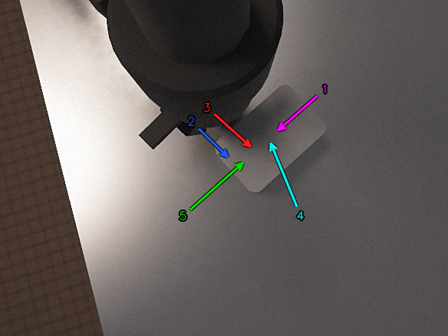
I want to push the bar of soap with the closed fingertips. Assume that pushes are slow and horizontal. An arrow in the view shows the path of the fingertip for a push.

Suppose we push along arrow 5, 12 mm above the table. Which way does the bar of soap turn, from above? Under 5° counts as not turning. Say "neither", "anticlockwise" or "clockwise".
neither
